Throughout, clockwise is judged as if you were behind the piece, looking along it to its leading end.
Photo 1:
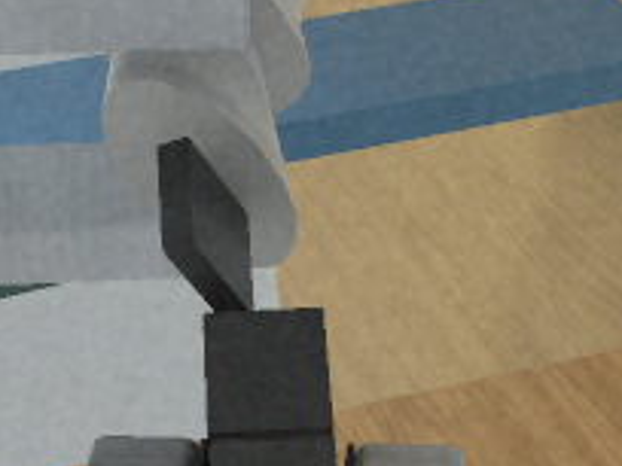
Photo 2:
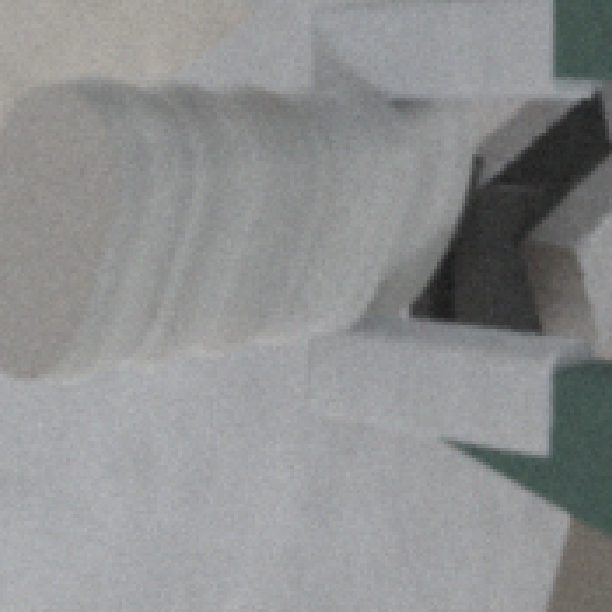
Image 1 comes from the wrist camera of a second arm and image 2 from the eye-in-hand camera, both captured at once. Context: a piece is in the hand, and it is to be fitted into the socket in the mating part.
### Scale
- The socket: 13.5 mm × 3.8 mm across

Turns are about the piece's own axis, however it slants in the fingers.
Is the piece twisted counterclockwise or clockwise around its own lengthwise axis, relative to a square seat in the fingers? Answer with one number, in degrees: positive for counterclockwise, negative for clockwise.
-23
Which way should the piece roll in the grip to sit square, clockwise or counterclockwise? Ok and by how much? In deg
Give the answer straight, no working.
23° counterclockwise
